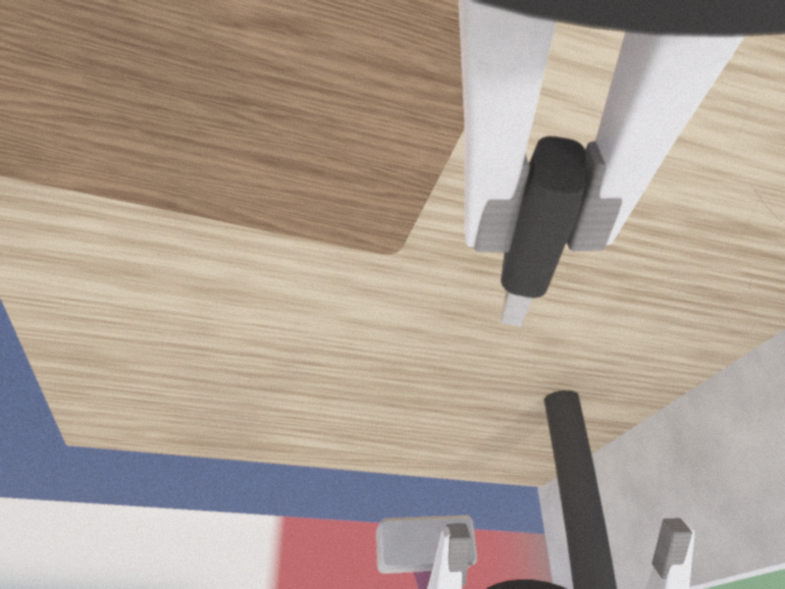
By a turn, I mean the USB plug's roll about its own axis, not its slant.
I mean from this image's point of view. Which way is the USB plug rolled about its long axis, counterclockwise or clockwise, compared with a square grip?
clockwise
